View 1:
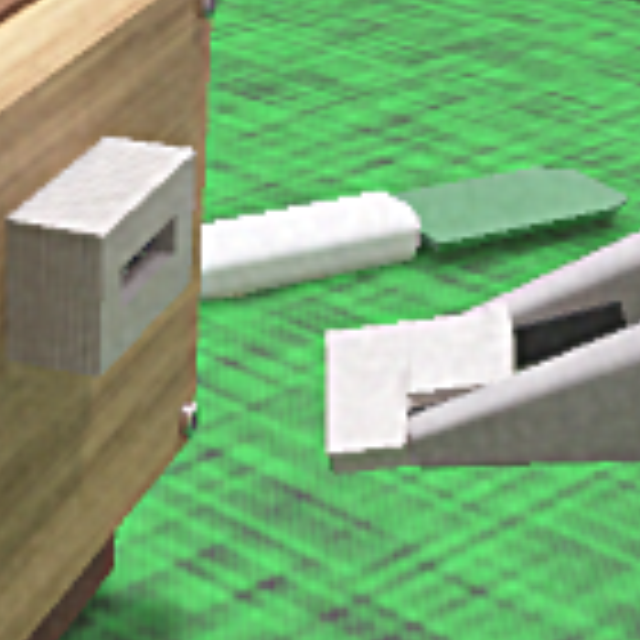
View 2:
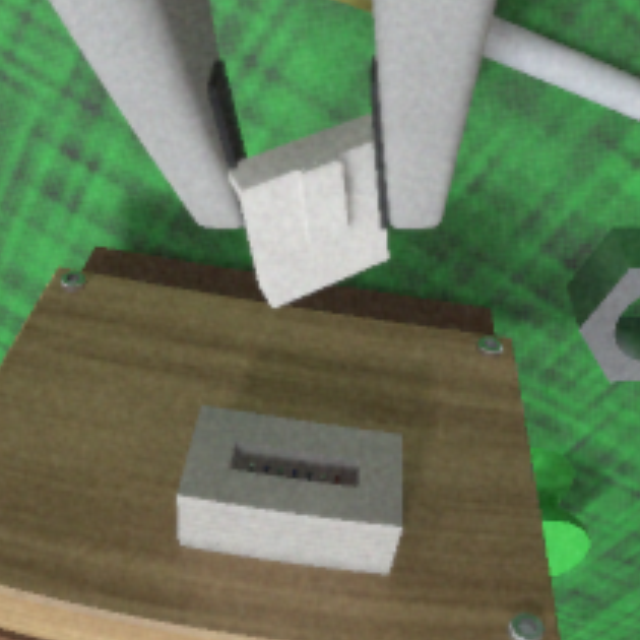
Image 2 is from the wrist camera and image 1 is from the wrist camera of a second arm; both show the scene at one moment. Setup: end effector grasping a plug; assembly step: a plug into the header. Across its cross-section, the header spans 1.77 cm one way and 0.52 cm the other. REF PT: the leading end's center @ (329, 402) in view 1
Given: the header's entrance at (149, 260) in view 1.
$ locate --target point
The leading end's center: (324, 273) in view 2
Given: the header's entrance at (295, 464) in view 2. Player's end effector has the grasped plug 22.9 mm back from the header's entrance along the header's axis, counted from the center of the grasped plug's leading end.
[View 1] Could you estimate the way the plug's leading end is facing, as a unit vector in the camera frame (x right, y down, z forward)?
[-0.95, 0.11, 0.28]

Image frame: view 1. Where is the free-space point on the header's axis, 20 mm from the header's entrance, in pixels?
(313, 288)

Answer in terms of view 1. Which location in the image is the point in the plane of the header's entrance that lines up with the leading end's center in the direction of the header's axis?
(145, 368)

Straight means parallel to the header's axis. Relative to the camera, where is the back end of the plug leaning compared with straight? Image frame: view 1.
Away from the camera

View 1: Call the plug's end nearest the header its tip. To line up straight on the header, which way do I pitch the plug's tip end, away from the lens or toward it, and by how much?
Away from the lens, 4.5°

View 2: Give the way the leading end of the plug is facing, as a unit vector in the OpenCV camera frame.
[0.00, 0.72, 0.69]

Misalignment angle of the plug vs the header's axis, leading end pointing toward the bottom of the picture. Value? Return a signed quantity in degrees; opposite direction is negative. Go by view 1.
17.3

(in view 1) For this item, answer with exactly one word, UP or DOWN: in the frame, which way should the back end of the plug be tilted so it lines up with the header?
DOWN

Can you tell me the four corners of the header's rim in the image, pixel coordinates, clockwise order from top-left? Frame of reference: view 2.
(235, 441), (360, 459), (358, 487), (229, 468)

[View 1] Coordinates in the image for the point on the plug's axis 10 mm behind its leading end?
(415, 392)

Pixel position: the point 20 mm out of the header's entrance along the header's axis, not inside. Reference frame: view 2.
(310, 357)

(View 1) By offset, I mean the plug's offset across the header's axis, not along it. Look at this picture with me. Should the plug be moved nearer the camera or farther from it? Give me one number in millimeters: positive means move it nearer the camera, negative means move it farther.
+6 mm

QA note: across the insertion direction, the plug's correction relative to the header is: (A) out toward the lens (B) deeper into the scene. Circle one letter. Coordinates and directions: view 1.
A

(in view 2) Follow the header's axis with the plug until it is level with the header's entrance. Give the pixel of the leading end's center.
(306, 396)

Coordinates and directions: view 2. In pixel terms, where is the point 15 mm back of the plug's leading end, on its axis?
(313, 190)

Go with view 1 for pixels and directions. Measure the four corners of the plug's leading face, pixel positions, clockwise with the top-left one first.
(325, 332), (332, 355), (333, 474), (325, 453)

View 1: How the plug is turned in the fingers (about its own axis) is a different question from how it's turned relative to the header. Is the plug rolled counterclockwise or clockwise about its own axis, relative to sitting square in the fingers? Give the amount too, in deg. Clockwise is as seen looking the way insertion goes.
31.1 deg counterclockwise

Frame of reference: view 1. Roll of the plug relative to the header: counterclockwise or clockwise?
counterclockwise

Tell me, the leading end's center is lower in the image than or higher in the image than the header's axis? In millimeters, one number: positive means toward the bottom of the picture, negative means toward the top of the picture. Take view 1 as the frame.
13

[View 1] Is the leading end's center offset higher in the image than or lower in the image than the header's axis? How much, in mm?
13 mm lower
